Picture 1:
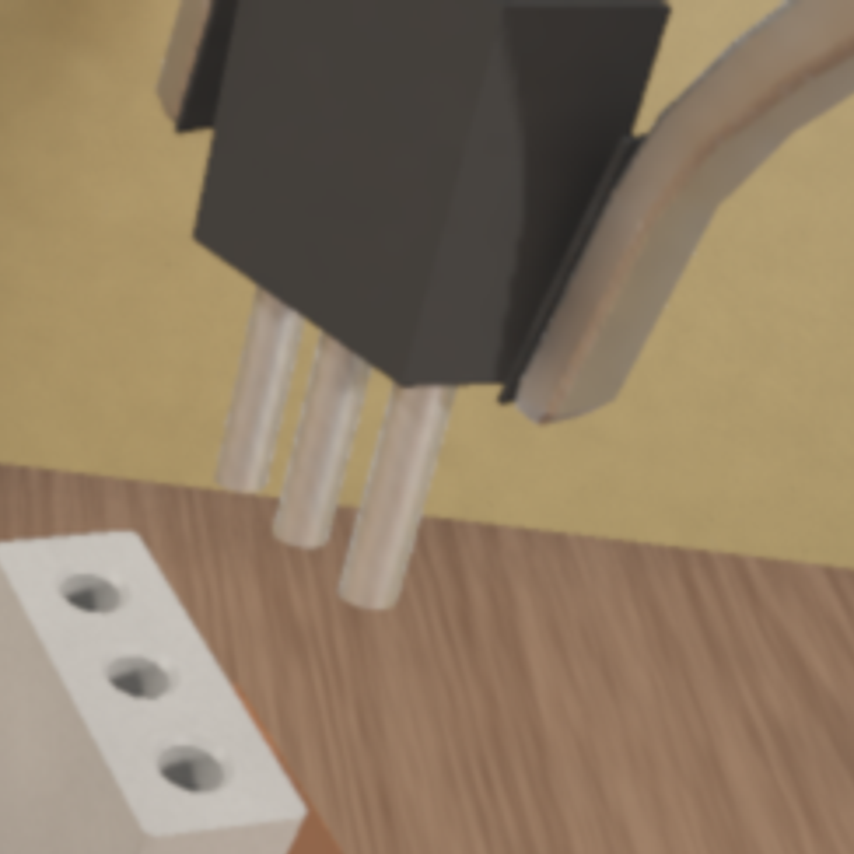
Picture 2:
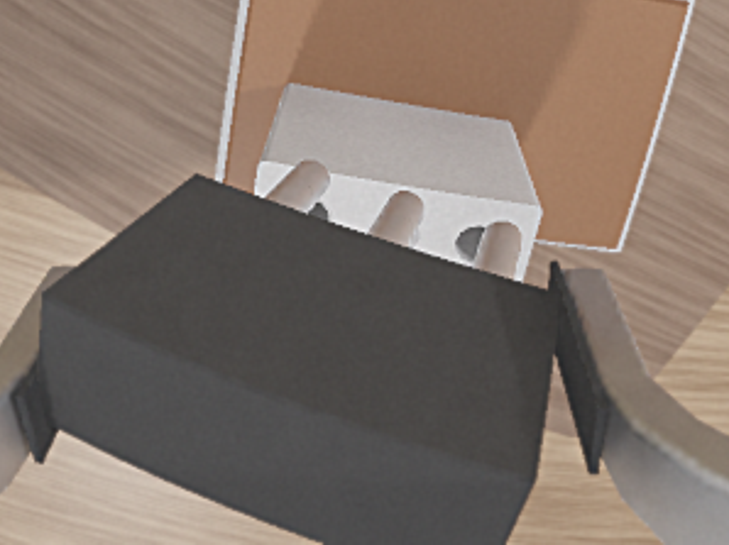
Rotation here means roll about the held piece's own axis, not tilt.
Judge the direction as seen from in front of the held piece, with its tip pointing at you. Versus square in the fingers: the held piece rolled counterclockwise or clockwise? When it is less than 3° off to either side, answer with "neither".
Counterclockwise
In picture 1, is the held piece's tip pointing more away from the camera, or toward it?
Away
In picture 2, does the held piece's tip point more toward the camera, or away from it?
Away
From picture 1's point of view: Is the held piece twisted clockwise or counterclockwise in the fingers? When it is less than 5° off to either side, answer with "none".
Clockwise
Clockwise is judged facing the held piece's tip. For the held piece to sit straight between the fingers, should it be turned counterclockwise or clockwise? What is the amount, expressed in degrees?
15° clockwise
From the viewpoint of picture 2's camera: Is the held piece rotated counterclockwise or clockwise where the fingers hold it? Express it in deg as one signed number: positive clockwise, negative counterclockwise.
+15
